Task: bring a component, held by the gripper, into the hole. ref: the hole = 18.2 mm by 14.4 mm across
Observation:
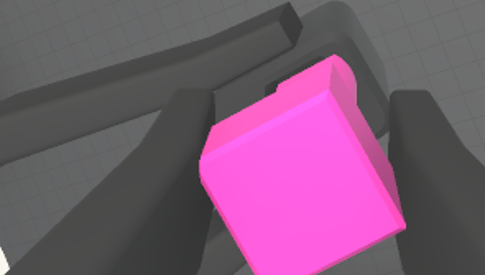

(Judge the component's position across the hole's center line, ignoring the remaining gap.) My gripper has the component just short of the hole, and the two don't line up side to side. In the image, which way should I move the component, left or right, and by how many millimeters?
Left, 3.0 mm
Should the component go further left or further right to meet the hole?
left
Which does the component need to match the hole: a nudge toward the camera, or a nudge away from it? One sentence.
It needs a nudge away from the camera.
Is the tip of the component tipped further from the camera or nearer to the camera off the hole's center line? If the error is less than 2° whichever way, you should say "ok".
ok
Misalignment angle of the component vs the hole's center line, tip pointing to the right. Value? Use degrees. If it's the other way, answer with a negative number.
1.1
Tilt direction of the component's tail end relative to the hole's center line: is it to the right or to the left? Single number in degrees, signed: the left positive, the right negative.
1.1
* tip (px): (317, 88)
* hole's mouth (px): (303, 90)
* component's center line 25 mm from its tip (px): (310, 125)
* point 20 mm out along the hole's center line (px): (298, 118)
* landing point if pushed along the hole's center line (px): (317, 83)
